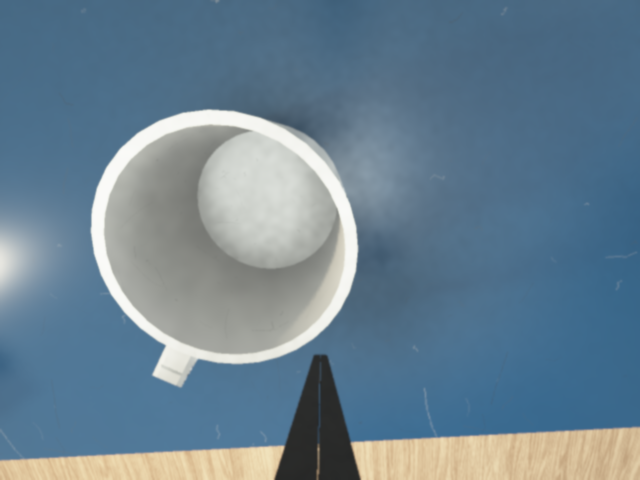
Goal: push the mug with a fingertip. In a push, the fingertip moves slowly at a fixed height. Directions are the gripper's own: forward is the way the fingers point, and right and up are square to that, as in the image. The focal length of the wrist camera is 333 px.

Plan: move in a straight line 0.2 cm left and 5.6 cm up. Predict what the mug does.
It slides, and turns counterclockwise by about 25° (seen from above).
